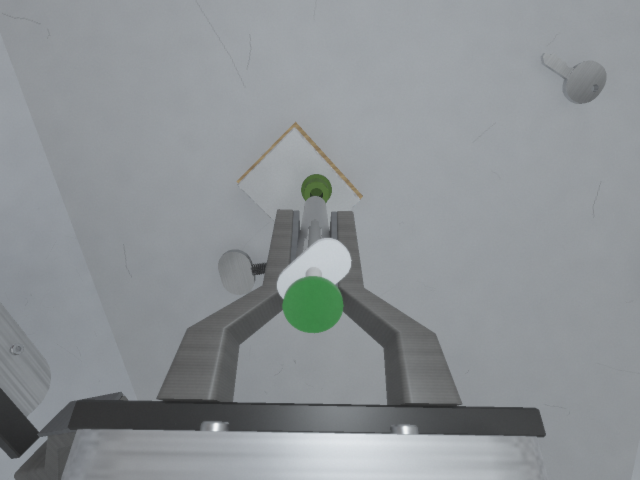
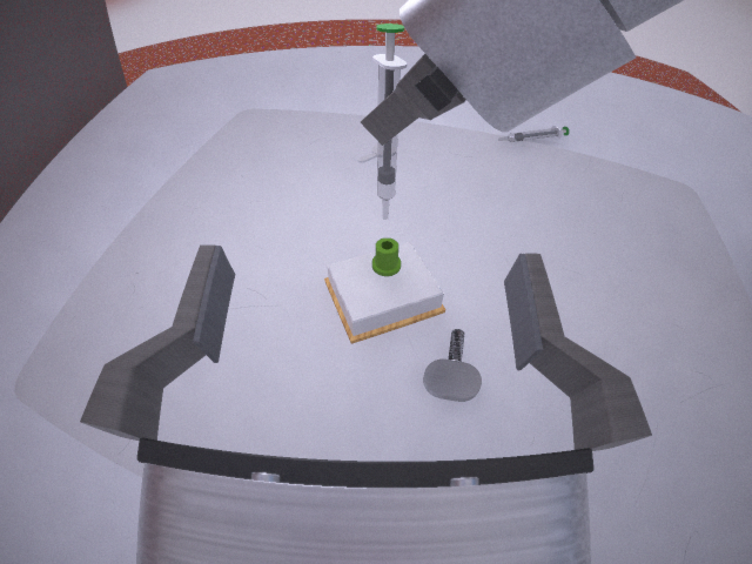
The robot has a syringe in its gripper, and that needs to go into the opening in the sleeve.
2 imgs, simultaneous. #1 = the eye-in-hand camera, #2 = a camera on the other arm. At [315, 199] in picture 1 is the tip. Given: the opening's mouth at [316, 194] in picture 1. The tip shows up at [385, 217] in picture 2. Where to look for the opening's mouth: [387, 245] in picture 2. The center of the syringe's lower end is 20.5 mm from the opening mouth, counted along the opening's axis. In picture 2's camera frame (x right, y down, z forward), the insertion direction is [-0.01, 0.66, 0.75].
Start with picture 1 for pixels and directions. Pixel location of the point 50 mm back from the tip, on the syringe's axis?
[314, 228]
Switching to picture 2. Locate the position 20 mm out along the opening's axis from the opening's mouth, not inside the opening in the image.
[388, 218]
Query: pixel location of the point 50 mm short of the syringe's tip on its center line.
[387, 136]
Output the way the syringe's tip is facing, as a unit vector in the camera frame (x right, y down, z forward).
[-0.01, 0.66, 0.75]
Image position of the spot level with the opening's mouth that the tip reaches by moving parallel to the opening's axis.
[384, 245]
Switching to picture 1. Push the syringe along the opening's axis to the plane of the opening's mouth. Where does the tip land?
[315, 192]
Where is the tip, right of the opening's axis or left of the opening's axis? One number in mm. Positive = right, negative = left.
-0.4
